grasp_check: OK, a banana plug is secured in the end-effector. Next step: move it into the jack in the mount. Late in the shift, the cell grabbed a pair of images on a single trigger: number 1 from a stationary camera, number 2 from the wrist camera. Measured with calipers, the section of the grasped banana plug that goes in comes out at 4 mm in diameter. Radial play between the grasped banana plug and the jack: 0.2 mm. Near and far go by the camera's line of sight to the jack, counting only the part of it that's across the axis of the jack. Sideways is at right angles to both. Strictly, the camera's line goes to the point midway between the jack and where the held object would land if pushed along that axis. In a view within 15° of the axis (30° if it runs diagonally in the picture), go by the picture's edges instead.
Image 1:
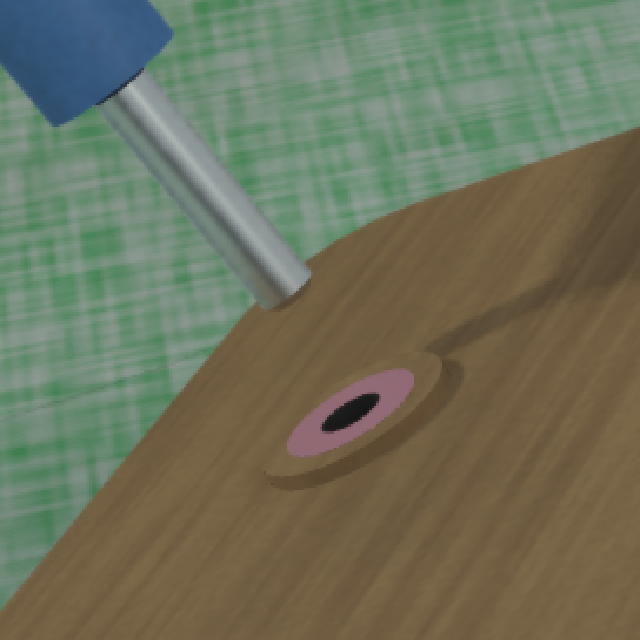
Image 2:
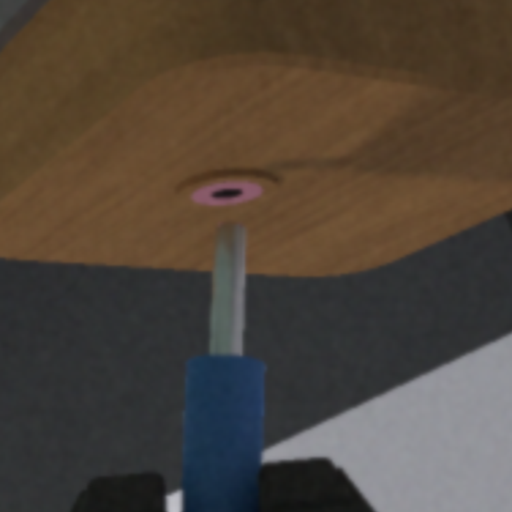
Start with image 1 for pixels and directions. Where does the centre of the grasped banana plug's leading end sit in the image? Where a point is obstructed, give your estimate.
(293, 297)
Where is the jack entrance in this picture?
(350, 413)
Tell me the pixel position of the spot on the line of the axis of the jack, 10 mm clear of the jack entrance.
(268, 285)
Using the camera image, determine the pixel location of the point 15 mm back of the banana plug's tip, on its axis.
(144, 116)
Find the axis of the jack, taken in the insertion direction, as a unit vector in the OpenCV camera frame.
[0.45, 0.78, 0.44]
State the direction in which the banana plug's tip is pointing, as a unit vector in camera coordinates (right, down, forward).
[0.56, 0.74, 0.37]
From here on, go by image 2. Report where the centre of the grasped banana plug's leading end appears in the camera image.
(230, 224)
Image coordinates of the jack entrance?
(227, 193)
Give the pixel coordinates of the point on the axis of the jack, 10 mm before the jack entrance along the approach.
(234, 268)
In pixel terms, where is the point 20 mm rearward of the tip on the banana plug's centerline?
(225, 380)
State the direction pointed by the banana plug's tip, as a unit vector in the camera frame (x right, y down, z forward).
[0.04, -0.98, 0.18]
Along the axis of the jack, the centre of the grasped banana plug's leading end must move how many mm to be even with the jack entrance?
6.3 mm
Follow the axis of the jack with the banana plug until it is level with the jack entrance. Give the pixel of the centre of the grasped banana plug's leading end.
(225, 175)
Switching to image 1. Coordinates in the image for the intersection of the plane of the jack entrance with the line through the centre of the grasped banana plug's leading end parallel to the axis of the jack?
(343, 375)
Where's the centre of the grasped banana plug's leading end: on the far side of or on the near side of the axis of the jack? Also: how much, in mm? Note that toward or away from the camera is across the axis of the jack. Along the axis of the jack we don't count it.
7.2 mm to the far side
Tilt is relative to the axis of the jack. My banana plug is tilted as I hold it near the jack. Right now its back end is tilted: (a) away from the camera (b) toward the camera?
a
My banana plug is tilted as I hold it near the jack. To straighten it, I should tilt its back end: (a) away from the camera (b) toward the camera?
b
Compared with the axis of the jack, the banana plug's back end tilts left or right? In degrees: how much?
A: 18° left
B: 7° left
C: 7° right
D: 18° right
B
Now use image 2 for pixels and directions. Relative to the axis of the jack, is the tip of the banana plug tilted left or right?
right
